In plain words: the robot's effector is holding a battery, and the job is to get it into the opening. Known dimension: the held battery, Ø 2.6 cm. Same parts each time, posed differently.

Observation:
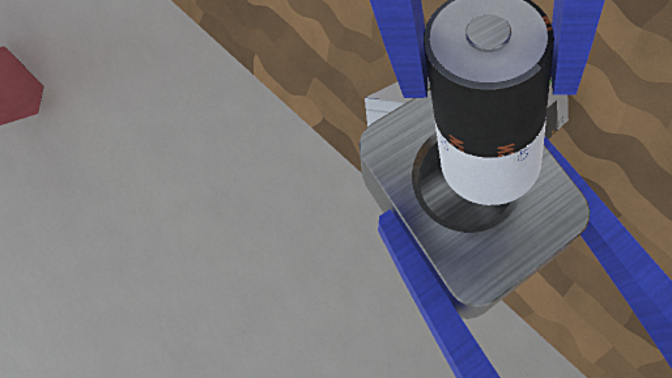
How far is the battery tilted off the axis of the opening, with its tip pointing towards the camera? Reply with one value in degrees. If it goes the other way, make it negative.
6

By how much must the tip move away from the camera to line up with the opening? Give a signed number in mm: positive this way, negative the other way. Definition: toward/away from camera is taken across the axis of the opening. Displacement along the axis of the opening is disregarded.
-1.6

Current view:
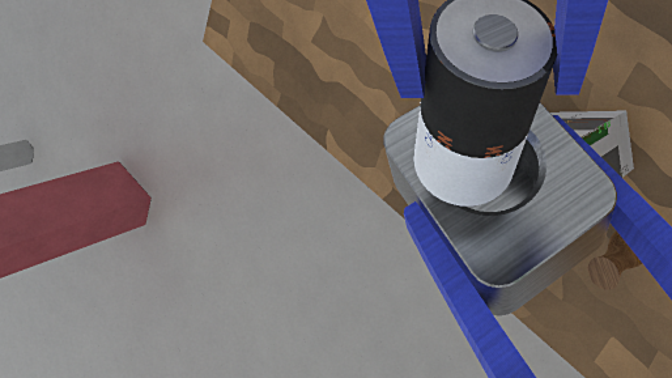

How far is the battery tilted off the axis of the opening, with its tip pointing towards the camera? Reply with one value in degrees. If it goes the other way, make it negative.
0

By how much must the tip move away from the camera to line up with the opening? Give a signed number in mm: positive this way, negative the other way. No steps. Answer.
4.6

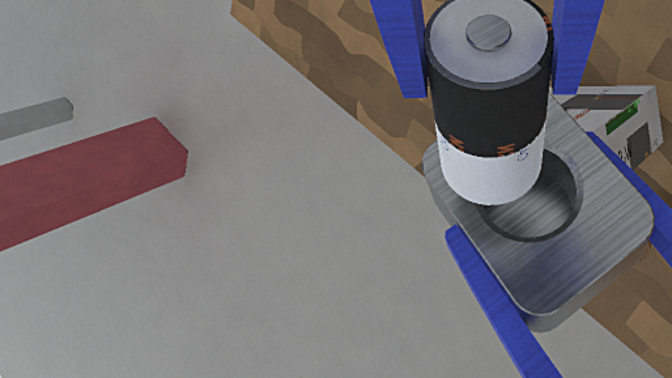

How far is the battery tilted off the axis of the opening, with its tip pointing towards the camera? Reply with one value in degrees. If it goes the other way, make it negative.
5

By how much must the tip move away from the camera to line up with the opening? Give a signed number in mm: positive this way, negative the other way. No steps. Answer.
-1.5

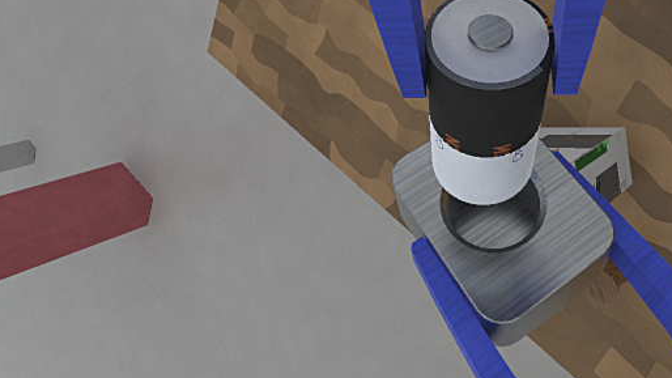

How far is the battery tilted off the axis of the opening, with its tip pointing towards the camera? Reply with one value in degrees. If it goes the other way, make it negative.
0

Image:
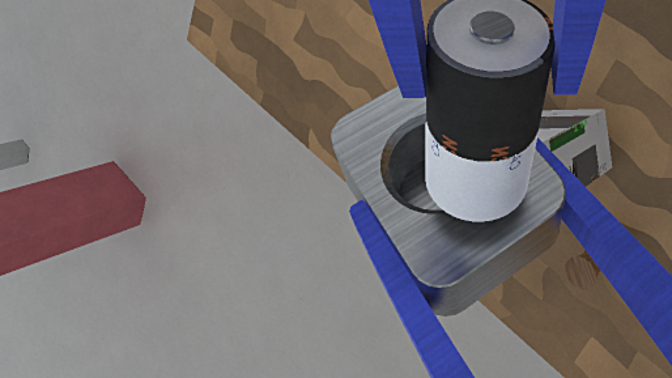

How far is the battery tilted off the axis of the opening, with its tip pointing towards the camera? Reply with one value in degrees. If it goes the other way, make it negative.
7

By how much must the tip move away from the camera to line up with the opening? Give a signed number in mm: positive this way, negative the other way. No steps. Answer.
9.7

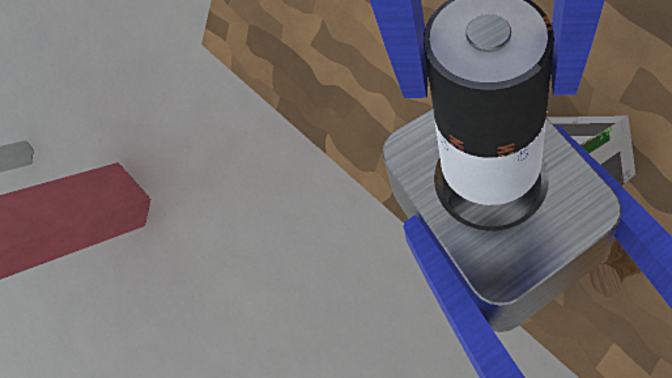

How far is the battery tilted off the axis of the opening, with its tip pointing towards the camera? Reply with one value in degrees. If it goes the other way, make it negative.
0

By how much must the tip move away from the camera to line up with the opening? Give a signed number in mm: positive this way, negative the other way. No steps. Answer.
0.0

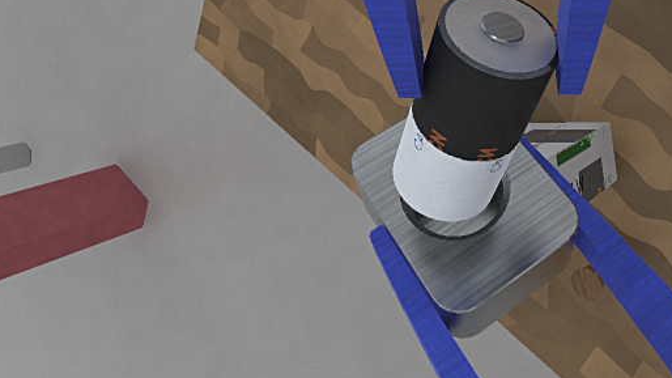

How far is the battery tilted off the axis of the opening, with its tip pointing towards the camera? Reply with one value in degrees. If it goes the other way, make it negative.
7

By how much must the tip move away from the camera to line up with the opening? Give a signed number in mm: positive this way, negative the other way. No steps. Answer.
5.9

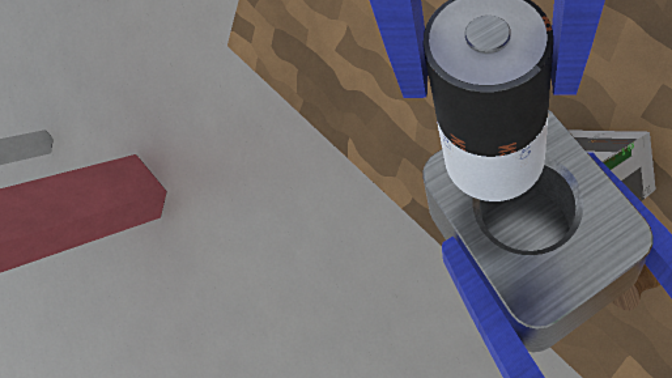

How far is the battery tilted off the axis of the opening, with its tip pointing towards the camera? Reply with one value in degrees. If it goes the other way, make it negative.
-2

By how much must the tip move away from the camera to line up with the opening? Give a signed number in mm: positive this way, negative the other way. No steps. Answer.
-2.9
